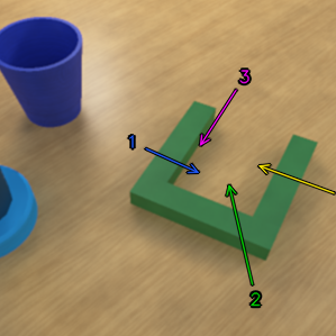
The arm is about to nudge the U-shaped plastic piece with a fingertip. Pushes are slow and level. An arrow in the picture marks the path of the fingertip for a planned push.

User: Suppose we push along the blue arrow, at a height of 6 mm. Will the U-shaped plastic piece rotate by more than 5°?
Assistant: No.

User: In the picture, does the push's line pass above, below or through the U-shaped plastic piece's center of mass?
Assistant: Through it

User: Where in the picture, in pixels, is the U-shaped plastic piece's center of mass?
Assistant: [221, 181]

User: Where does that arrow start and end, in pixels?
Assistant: From [145, 148] to [197, 172]
